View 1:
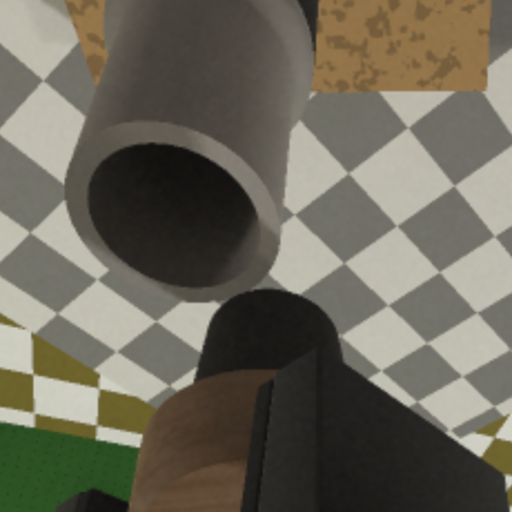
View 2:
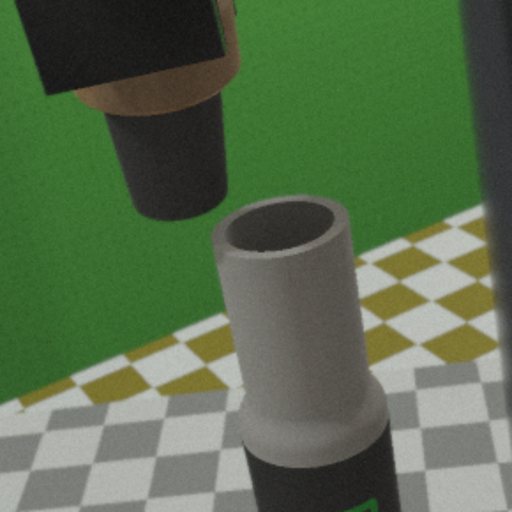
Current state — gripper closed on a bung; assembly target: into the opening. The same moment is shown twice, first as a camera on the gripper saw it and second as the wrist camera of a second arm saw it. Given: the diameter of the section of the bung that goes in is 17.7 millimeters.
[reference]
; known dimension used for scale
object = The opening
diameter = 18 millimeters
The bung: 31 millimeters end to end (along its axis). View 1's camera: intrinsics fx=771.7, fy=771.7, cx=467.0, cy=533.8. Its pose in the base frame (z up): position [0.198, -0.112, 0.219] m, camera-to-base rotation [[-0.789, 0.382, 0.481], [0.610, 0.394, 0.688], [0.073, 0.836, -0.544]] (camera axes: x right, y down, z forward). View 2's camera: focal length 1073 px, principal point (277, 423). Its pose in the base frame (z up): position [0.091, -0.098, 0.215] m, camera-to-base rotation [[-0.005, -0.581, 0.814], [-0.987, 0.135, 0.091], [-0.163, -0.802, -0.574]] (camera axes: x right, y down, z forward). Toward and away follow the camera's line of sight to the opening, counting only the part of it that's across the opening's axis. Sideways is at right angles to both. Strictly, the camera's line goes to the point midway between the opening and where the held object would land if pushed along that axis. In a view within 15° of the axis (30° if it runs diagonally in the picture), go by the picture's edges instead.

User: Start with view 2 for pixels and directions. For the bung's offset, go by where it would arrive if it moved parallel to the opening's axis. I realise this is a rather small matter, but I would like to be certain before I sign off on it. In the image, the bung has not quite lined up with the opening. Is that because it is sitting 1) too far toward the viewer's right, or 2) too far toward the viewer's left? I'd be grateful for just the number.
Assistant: 2
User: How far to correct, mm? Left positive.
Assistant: -14.5 mm
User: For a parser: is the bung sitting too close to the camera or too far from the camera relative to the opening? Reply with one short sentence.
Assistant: It is too far from the camera.
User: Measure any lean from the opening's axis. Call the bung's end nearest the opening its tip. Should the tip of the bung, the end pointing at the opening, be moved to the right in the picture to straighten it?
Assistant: Yes
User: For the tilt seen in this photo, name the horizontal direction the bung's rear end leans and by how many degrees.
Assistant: Right, 2°
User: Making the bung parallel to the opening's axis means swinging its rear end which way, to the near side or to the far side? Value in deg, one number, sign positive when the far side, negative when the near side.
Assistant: 8
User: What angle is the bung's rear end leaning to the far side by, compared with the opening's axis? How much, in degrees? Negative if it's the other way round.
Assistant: -8
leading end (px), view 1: (274, 346)
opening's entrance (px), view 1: (176, 221)
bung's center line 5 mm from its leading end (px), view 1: (273, 372)
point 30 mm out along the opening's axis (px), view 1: (132, 429)
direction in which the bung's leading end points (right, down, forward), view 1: [-0.15, -0.76, 0.64]
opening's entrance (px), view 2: (279, 225)
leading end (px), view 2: (180, 194)
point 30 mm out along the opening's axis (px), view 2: (245, 37)
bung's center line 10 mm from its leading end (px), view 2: (169, 137)
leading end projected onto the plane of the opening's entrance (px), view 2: (190, 238)
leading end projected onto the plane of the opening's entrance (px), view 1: (278, 302)
